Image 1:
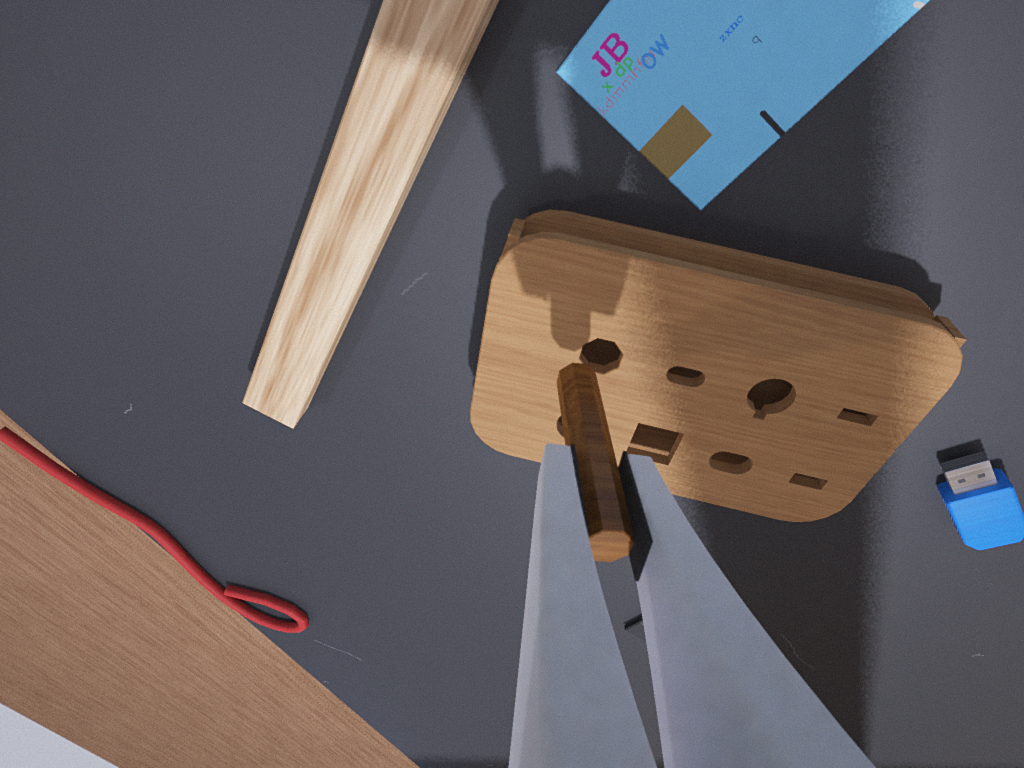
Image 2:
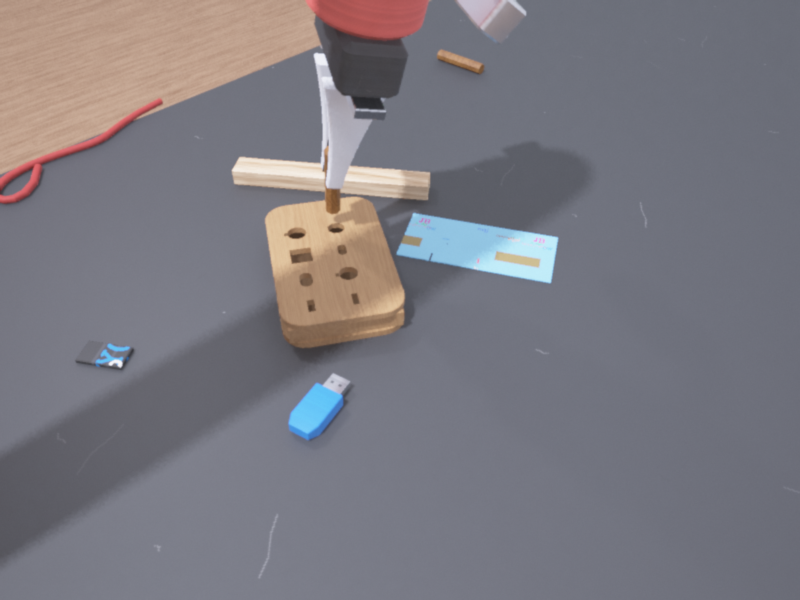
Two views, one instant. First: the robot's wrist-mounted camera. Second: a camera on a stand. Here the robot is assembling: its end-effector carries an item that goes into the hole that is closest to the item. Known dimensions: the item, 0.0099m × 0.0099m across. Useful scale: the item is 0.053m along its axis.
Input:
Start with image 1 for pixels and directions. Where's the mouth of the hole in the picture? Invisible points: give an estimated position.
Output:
(600, 356)
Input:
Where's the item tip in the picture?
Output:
(576, 377)
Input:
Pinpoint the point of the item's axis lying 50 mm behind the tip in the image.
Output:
(605, 535)
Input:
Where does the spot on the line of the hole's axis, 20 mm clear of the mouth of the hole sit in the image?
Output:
(597, 401)
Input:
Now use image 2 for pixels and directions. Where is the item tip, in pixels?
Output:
(333, 209)
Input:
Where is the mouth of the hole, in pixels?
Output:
(336, 227)
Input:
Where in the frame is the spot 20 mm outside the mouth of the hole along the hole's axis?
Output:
(334, 204)
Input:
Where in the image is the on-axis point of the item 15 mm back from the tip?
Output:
(332, 193)
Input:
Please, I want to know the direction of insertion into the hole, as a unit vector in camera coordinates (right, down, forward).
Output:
[-0.01, 0.72, 0.70]
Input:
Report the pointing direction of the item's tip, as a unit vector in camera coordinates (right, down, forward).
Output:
[-0.07, 0.58, 0.81]
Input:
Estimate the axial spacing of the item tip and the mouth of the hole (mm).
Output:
11.6 mm
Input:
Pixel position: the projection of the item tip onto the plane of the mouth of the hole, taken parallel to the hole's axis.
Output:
(334, 222)
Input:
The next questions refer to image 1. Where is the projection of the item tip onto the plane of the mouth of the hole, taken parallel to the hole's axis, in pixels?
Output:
(579, 352)
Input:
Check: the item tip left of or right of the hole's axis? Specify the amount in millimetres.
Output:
left, 6.1 mm
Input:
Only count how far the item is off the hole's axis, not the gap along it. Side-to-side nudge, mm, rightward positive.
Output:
6.1 mm
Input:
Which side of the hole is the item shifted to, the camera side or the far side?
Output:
The camera side, 0.7 mm.
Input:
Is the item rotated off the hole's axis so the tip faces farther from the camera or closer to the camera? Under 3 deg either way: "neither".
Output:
neither
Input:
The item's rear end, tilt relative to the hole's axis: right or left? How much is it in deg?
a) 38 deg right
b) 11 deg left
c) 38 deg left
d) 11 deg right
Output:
d
